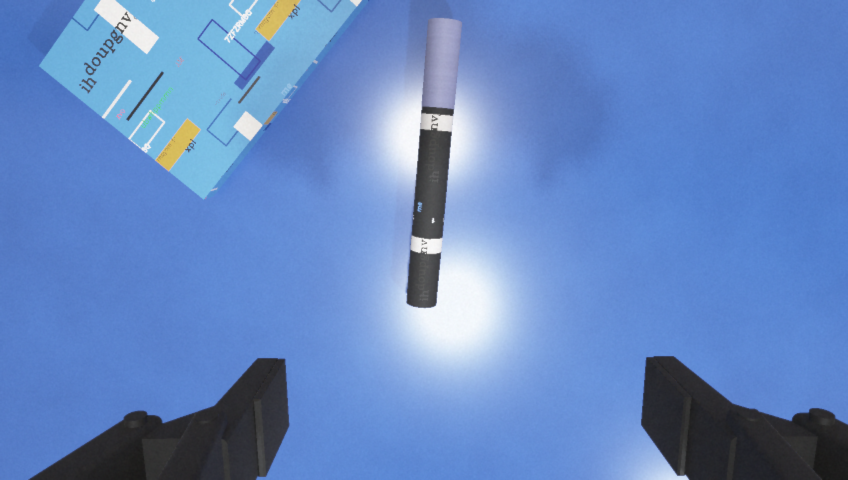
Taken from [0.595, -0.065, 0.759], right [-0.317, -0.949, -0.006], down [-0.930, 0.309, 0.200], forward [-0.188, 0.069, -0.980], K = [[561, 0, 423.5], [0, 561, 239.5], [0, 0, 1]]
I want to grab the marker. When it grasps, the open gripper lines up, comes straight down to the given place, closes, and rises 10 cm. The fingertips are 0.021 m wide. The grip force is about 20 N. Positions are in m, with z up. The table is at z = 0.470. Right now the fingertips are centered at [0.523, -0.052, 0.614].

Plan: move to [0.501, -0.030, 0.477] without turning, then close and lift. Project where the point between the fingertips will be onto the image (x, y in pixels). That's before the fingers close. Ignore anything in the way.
[420, 320]

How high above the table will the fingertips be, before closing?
0.007 m

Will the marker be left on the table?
Yes.
